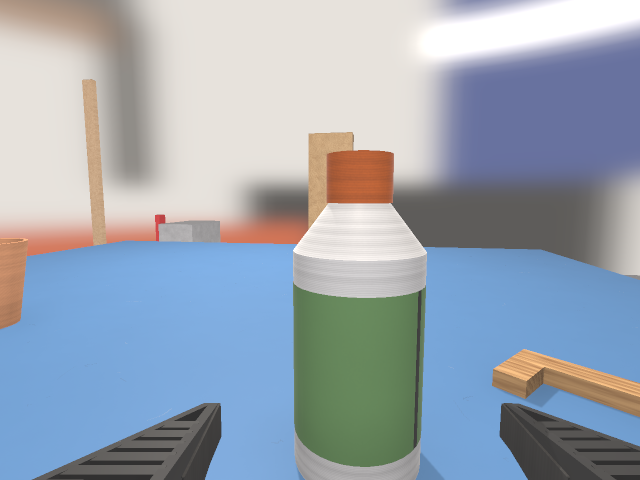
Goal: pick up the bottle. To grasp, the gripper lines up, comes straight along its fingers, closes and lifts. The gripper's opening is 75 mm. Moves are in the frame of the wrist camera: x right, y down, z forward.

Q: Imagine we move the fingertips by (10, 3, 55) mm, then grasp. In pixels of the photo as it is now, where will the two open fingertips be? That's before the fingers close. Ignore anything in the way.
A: (281, 360) and (459, 360)

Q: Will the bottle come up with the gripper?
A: Yes

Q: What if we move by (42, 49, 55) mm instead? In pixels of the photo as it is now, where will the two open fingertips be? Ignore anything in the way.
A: (356, 469) and (534, 469)

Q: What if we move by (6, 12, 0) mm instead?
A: (243, 462) and (522, 462)
